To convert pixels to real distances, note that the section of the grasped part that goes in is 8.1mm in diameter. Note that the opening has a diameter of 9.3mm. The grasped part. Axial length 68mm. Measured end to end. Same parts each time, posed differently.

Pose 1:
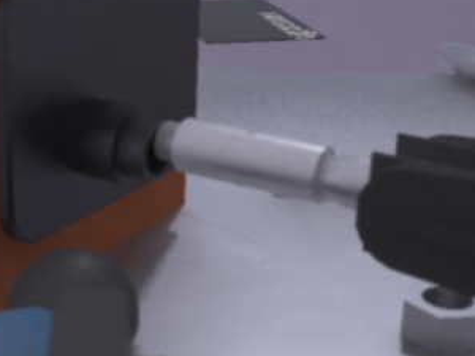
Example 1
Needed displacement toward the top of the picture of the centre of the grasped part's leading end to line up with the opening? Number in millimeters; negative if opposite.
-2.8
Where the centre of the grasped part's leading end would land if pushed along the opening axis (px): (163, 139)

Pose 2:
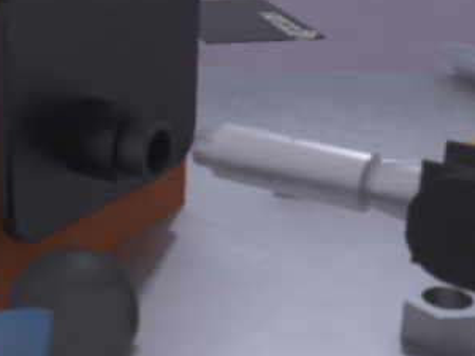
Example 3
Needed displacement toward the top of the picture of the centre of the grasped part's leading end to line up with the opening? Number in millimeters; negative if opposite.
-3.4
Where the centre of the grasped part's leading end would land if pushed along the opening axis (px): (159, 136)

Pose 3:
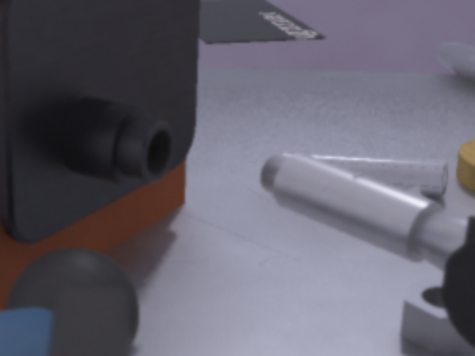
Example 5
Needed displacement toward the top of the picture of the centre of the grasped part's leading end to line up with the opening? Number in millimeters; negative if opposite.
-1.4
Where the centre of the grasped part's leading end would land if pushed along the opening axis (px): (168, 148)

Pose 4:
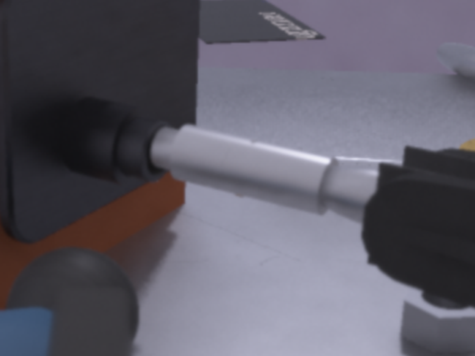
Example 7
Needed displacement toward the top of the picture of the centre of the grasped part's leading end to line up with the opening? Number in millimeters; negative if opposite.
-1.3
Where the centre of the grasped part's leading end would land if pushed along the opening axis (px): (150, 144)

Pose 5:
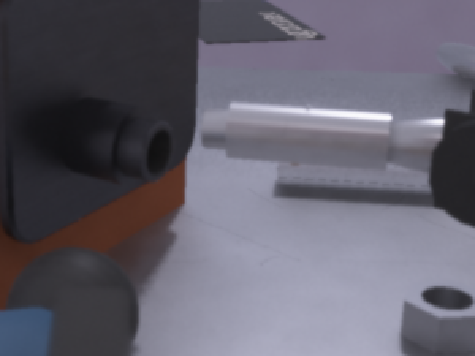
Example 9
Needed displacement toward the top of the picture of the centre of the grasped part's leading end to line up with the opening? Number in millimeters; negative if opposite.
-7.0
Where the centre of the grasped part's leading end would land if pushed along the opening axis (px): (159, 118)

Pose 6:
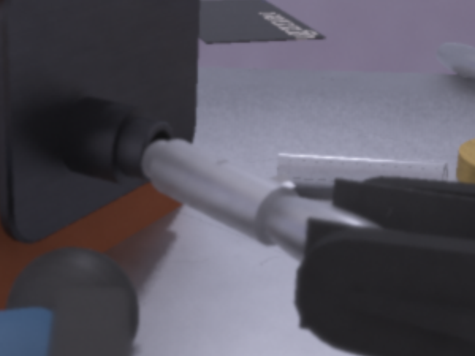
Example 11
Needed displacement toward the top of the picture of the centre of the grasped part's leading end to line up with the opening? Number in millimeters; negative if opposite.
1.4
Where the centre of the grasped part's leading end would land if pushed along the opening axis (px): (148, 157)

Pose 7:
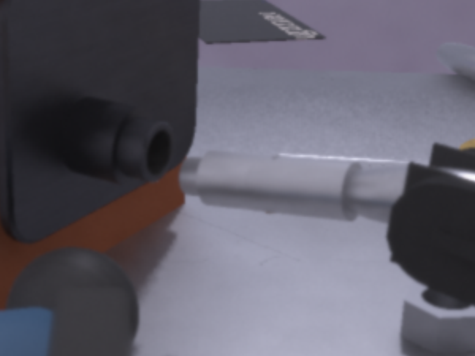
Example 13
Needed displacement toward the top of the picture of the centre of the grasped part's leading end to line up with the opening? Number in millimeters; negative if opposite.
3.2
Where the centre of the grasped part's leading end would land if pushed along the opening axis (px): (159, 168)

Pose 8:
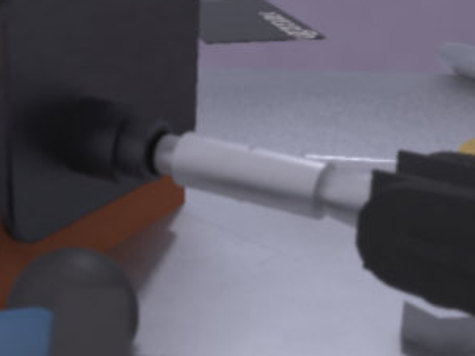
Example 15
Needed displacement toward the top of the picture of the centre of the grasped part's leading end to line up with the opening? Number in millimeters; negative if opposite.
0.0
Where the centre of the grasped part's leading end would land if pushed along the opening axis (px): (159, 152)
